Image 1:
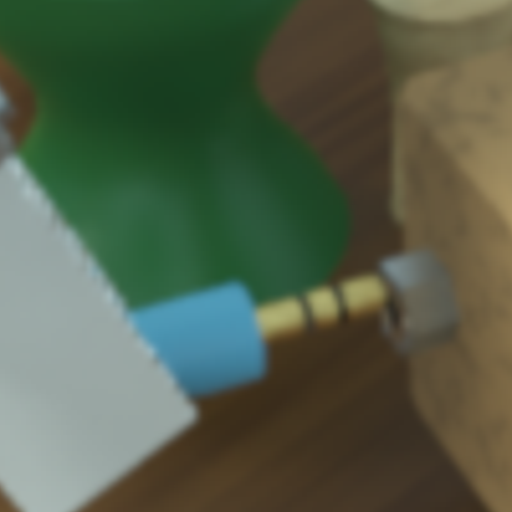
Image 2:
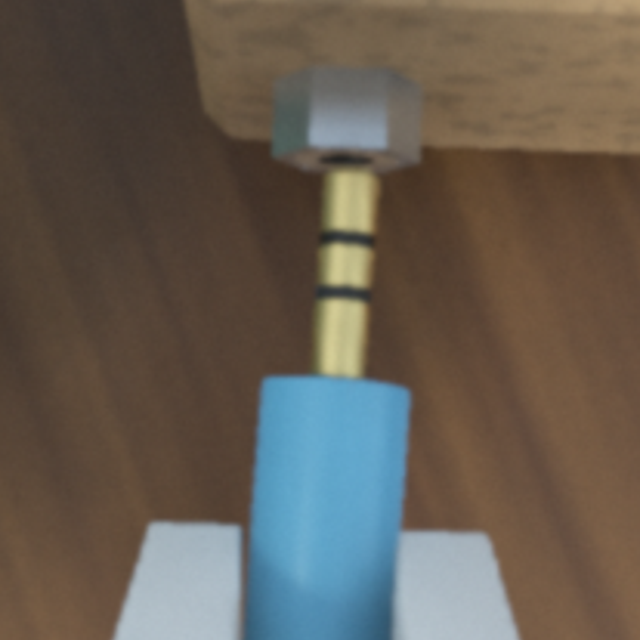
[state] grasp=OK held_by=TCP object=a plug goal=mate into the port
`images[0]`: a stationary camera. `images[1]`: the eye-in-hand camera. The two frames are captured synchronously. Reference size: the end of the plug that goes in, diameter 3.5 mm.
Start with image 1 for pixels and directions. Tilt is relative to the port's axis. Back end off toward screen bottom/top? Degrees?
Toward screen top, 2°

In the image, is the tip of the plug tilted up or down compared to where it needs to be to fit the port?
down

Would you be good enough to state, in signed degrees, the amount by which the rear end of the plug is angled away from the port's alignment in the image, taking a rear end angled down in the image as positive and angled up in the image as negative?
-2°

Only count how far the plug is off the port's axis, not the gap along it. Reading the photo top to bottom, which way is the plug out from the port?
Toward the top

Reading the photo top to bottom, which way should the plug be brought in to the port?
Toward the bottom

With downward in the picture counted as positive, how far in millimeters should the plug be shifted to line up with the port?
+2.1 mm

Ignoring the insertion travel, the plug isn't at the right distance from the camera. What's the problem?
It's too close to the camera.

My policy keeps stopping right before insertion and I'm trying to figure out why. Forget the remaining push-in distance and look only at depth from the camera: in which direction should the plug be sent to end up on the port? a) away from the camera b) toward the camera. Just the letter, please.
a
